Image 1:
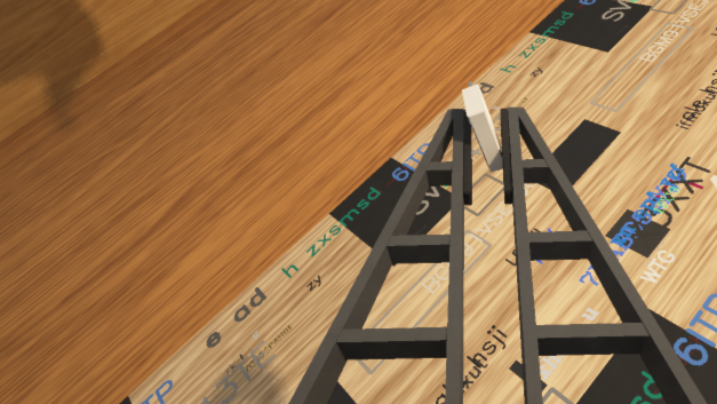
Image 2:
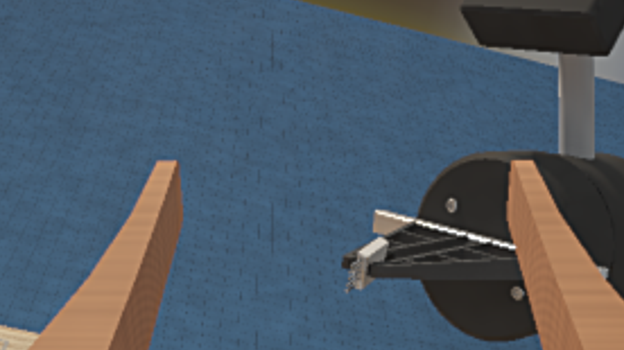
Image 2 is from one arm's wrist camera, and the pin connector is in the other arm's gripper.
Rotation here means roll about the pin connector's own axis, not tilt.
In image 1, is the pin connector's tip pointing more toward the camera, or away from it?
away
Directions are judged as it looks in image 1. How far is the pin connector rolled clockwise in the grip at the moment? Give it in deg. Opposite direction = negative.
-18
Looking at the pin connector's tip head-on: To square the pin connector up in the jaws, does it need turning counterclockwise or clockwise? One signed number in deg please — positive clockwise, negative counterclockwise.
-18
